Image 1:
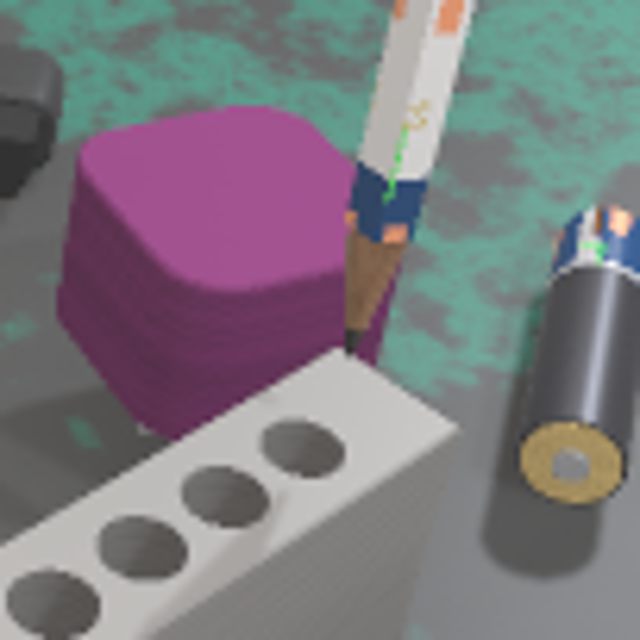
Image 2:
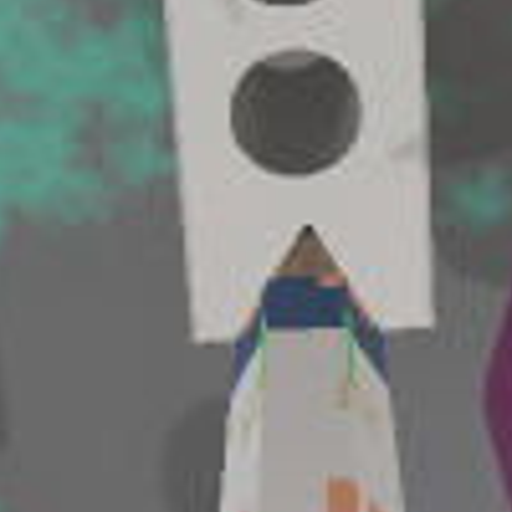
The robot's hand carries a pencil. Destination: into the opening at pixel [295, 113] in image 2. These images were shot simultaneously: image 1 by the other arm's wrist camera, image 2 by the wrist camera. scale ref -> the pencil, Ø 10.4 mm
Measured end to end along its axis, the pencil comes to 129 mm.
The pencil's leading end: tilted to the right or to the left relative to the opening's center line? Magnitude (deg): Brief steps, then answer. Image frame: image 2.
Leading end at (307, 231)
30 mm back along its center line: (309, 369)
If it were straight, that would be at (320, 384)
The difference has a component of 10.0 px to the left
At about 14.67 px/mm, that's 10.0 / 14.67 = 0.7 mm
Its rear end leans asin(0.7 / 30) = 1° that way, so its leading end points to the right
Answer: 1 deg right
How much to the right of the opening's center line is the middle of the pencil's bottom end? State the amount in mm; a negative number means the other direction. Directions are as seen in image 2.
0.1
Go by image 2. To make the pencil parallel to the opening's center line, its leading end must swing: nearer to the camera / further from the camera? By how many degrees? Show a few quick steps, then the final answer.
Leading end at (307, 231)
30 mm back along its center line: (309, 369)
If it were straight, that would be at (320, 384)
The difference has a component of 15.7 px nearer to the camera
At about 13.34 px/mm, that's 15.7 / 13.34 = 1.2 mm
Its rear end leans asin(1.2 / 30) = 2° that way, so its leading end points further from the camera
Answer: 2 deg nearer
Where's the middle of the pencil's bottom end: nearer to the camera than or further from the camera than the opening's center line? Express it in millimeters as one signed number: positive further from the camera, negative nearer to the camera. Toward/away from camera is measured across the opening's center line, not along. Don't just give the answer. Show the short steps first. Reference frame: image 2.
Image 2: leading end at (307, 231), opening at (295, 113)
Image 1: leading end at (348, 356), opening at (302, 448)
Let g be the gap along the axis, d the offset away from image 2's camera, and s the offset to the right in image 2
s ≈ 0.1 mm
In image 2 it looks 9.9 mm out along the axis: 0.29 g + 0.96 d = 9.9
In image 1 it looks 13.7 mm out along the axis: 0.76 g + 0.56 d + 0.33 s = 13.7
Solving: g = 13.4 mm, d = 6.3 mm
Answer: 6.3
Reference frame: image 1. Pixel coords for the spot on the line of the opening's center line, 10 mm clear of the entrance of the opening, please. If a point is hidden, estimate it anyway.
(315, 393)
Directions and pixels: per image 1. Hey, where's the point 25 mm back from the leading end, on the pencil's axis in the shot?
(383, 213)
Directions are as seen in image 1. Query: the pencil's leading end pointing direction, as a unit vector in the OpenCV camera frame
[-0.11, 0.79, 0.61]
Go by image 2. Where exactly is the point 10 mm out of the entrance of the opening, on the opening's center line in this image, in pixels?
(298, 147)
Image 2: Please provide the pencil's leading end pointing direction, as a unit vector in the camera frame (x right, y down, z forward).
[0.00, -0.30, 0.95]
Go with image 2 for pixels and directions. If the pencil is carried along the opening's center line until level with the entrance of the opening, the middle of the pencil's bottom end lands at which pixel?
(303, 180)
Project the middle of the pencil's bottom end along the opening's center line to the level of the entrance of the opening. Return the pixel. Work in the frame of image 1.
(330, 428)
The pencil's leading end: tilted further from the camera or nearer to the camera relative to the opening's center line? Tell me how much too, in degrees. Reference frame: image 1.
3 deg further
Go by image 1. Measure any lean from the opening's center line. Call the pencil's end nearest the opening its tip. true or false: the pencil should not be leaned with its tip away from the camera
true
